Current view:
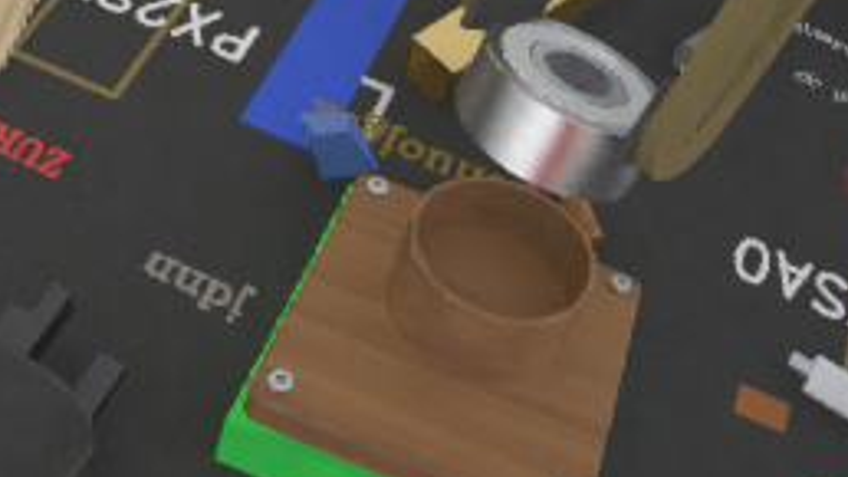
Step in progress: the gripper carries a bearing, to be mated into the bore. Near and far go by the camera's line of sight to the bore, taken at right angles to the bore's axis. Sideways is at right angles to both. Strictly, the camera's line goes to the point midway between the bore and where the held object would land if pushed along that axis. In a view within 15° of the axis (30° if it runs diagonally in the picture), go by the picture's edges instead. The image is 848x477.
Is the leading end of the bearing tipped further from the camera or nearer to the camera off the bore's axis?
nearer
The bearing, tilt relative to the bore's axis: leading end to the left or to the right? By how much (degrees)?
5 degrees left
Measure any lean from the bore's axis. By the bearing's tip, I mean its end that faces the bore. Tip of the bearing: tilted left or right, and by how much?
Left by 5°
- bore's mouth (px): (504, 246)
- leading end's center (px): (546, 135)
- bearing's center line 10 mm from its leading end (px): (569, 91)
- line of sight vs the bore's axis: 47 degrees
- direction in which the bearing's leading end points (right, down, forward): [-0.29, 0.78, 0.56]
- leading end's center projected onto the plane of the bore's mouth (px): (495, 251)
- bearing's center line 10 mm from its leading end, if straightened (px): (563, 94)
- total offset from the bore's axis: 2.8 mm
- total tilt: 12 degrees
